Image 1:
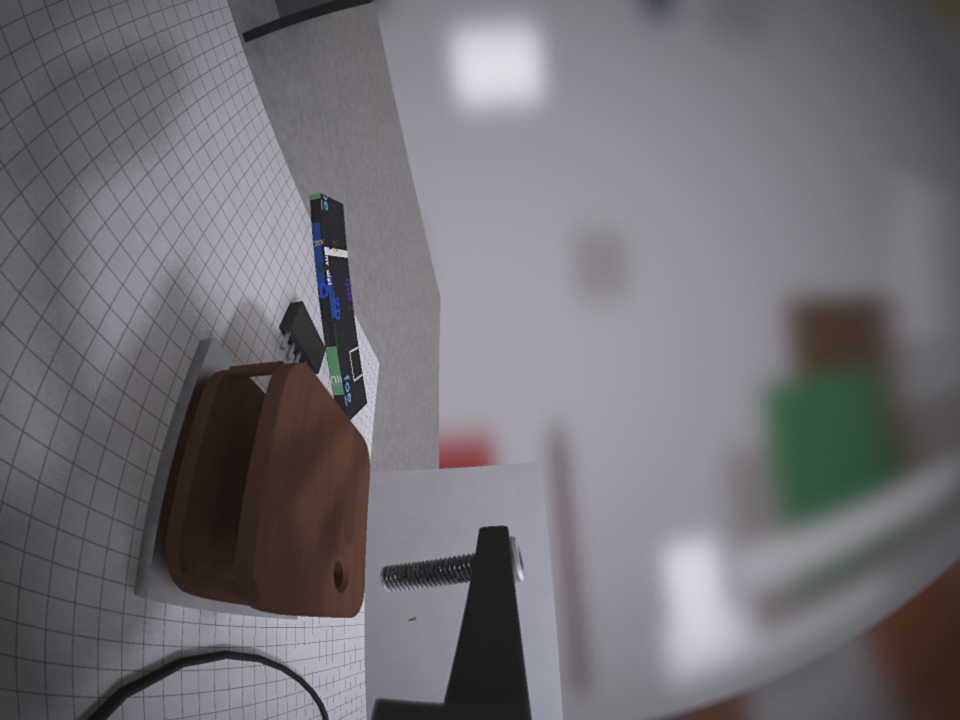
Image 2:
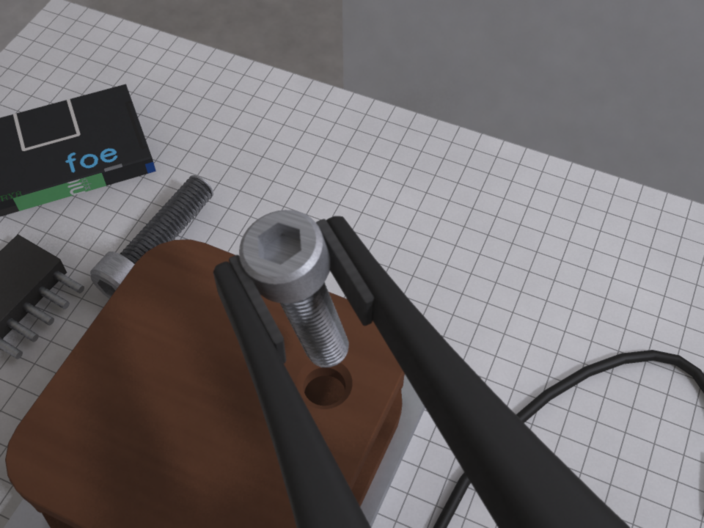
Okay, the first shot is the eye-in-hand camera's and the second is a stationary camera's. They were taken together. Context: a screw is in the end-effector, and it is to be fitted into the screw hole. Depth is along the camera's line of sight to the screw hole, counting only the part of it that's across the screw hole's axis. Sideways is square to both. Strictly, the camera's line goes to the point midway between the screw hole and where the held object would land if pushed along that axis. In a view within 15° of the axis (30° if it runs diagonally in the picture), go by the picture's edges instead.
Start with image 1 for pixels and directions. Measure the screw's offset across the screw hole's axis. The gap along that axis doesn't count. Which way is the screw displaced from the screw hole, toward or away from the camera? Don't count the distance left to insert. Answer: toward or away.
away
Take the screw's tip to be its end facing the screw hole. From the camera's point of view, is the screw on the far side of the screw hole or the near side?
The far side
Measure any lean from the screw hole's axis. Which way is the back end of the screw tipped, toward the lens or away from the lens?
Toward the lens
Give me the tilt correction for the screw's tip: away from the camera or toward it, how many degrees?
Toward the camera, 7°
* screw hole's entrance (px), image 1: (341, 574)
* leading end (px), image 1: (386, 579)
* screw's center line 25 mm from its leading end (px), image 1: (443, 572)
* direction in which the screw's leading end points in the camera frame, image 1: [-0.96, 0.26, 0.09]
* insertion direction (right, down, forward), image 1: [-0.99, 0.09, 0.05]
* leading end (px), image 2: (327, 348)
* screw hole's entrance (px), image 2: (324, 383)
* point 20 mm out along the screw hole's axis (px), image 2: (322, 350)
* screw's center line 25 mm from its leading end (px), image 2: (308, 307)
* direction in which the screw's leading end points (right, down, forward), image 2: [0.16, 0.48, 0.86]
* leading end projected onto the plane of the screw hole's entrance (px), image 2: (329, 380)
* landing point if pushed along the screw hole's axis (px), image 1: (342, 576)
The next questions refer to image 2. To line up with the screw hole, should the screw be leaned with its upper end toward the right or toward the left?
Its upper end should be leaned toward the right.
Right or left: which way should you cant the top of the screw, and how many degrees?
Right, 10 degrees
